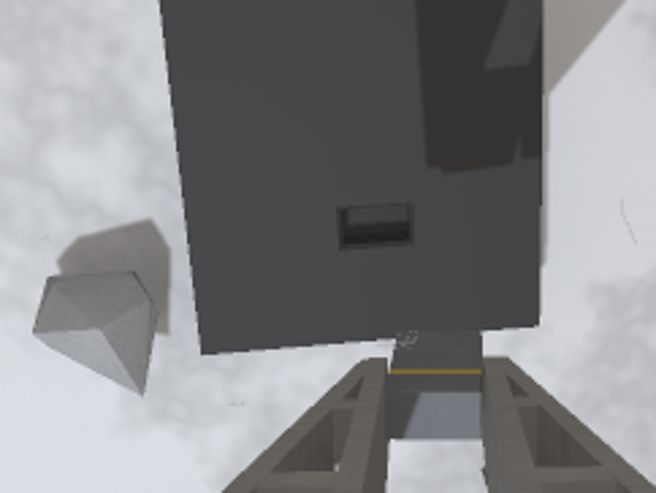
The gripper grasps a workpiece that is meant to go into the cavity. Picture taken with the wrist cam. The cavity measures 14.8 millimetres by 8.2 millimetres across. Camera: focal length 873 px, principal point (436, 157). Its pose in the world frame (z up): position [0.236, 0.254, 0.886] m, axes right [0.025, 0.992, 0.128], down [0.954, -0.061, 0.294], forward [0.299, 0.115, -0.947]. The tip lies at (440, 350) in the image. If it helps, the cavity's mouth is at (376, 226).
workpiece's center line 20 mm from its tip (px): (434, 405)
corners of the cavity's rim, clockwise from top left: (341, 210), (409, 206), (411, 241), (343, 246)
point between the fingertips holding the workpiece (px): (435, 398)
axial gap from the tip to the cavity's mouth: 45 mm
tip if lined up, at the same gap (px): (393, 324)
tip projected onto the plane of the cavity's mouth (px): (413, 248)
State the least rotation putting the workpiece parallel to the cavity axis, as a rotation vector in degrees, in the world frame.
[-10, 7, 0]
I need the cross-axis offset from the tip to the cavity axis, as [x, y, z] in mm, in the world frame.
[-5.7, -7.9, 0.0]
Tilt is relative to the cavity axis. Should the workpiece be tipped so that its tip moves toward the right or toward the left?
Its tip should move toward the left.
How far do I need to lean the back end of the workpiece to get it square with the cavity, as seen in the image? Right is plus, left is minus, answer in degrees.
9°
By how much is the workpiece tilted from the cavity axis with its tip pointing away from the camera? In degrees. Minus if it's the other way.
8
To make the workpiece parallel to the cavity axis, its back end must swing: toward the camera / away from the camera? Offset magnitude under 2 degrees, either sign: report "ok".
away
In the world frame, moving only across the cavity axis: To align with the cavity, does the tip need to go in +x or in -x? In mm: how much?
-x, 6 mm
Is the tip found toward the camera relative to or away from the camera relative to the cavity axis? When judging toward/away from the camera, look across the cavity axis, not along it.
away
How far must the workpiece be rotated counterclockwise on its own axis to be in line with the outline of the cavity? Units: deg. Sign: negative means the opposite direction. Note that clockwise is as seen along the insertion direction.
1
